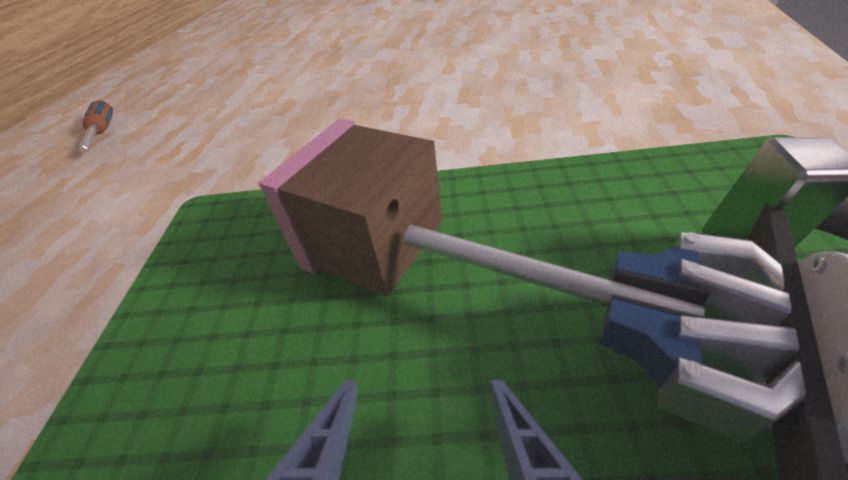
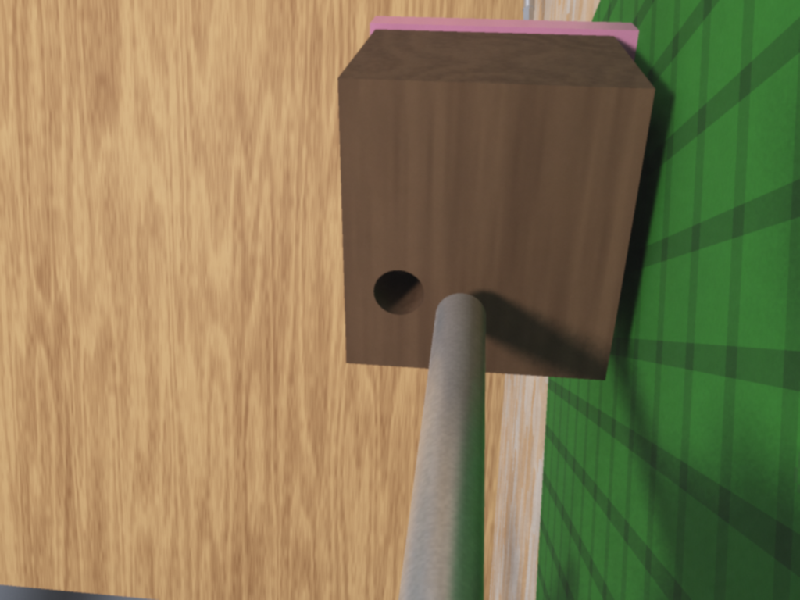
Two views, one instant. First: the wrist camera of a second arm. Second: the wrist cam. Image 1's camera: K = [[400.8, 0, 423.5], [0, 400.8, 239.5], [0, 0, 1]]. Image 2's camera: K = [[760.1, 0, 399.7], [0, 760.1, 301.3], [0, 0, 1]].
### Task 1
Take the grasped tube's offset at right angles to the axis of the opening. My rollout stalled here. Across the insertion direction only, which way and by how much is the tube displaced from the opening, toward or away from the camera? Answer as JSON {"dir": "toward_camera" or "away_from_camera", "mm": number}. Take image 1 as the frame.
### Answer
{"dir": "away_from_camera", "mm": 8.6}
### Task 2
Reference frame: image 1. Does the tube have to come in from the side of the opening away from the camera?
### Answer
Yes
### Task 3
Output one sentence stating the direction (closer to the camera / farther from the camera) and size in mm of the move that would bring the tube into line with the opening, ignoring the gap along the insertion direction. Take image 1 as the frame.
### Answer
Move it 8.6 mm closer to the camera.
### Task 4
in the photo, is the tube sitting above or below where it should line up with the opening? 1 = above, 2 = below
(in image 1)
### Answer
2
